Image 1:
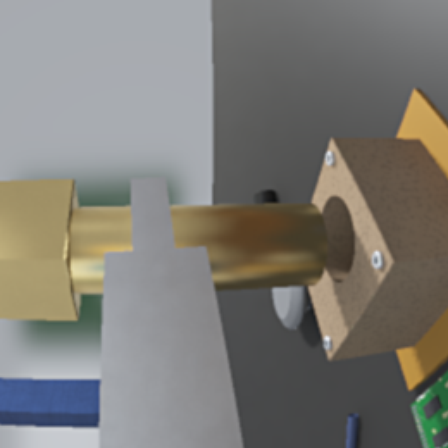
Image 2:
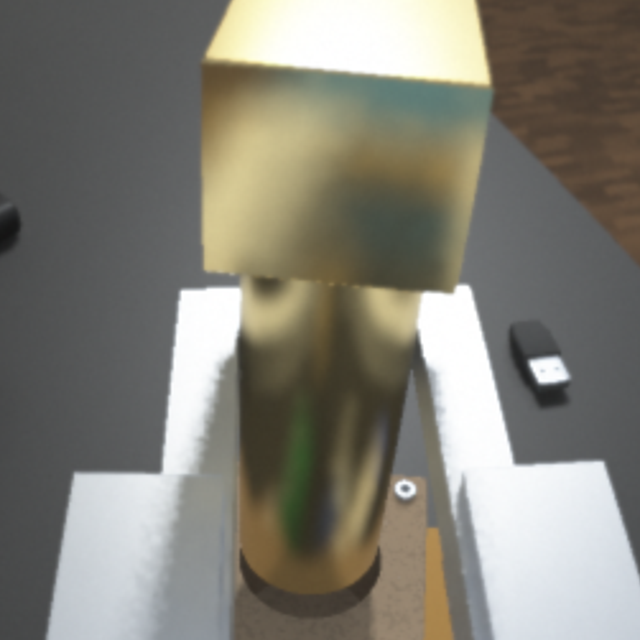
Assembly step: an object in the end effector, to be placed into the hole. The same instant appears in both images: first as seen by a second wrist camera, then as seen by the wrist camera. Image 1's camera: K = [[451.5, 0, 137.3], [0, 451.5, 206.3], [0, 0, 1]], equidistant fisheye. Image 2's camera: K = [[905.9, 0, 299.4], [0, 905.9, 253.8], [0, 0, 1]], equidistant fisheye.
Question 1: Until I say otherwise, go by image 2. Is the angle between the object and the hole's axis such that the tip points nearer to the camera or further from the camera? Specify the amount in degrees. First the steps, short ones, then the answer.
If it were straight, the object would be seen about 35° from end-on
It's seen about 35° from end-on
Its rear end leans 35 - 35 = 0°
=> 0 degrees
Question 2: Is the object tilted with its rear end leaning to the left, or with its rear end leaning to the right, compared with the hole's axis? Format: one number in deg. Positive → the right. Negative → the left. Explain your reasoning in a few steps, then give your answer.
Tip at [309, 536]
50 mm back along its center line: [324, 373]
If it were straight, that would be at [317, 375]
The difference has a component of 6.5 px to the right
At about 5.63 px/mm, that's 6.5 / 5.63 = 1.2 mm
Its rear end leans asin(1.2 / 50) = 1° that way, so its tip points to the left
=> 1
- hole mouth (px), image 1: [335, 238]
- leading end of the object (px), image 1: [310, 244]
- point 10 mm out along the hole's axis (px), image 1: [311, 240]
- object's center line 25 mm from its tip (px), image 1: [245, 246]
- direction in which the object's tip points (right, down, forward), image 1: [1.00, -0.02, 0.00]
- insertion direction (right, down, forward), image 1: [1.00, -0.04, 0.00]
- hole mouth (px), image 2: [310, 557]
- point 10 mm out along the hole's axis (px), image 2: [311, 532]
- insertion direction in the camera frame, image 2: [-0.02, 0.79, 0.61]
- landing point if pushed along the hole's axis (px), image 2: [307, 562]
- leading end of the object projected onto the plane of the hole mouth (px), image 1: [336, 242]
